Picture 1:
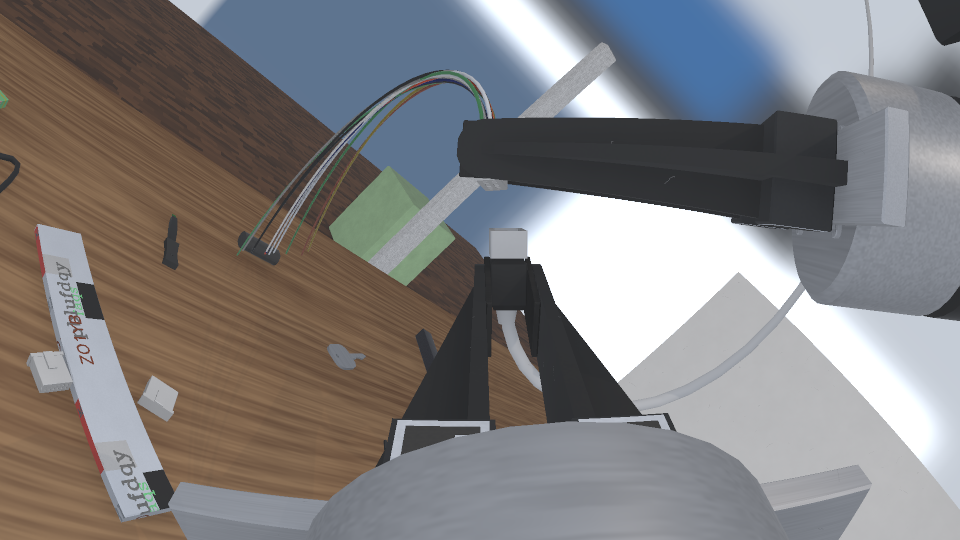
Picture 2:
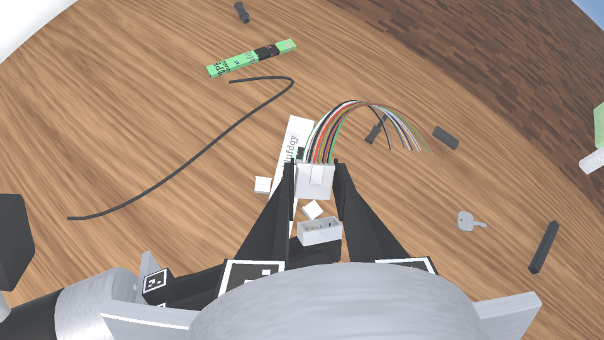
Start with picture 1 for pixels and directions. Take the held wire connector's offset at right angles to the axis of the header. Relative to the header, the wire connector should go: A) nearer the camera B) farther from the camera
B
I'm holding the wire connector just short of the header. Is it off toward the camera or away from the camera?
It's off toward the camera.
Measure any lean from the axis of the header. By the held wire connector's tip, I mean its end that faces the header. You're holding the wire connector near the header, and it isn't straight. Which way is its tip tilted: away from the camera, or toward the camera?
toward
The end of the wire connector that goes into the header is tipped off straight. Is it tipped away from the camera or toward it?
toward
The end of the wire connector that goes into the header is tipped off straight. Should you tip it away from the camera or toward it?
away
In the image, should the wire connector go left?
No
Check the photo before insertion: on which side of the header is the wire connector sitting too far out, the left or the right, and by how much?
The left, 4.6 mm
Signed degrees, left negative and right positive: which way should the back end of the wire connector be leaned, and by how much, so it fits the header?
+3°
